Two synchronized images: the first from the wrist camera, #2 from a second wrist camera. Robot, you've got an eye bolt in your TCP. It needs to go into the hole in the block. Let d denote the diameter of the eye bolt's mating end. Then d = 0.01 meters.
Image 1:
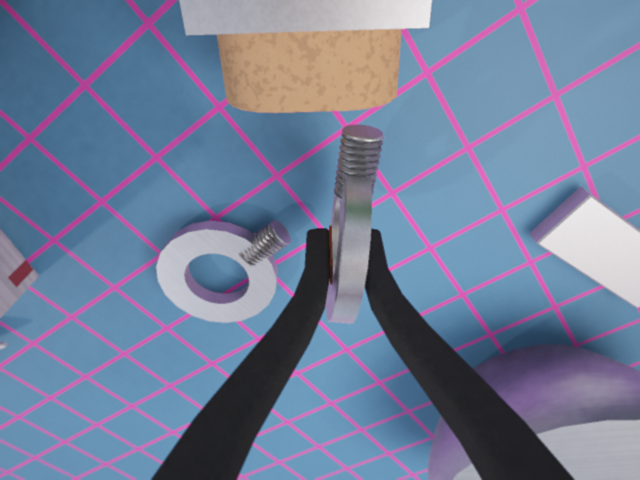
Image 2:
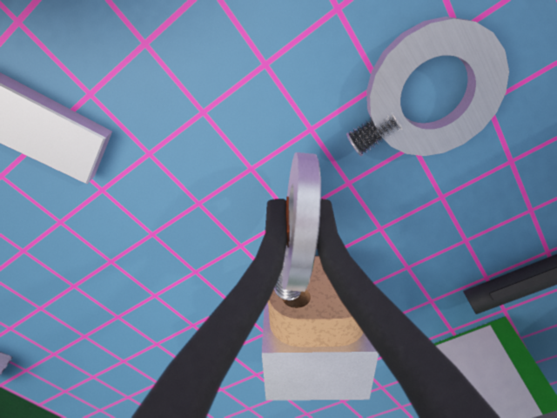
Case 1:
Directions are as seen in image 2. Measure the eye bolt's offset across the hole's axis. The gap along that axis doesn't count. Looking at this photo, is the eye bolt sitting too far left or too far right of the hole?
It's sitting too far left.
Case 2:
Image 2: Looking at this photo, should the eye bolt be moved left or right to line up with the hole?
It should be moved right.
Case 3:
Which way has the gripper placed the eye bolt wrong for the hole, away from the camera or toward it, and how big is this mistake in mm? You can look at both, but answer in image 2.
Toward the camera, 3.1 mm.
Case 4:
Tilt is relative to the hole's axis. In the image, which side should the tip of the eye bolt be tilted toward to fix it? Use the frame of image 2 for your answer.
Right
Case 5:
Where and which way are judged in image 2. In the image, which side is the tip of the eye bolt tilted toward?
Left
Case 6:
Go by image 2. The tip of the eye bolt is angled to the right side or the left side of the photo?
It is angled to the left side.
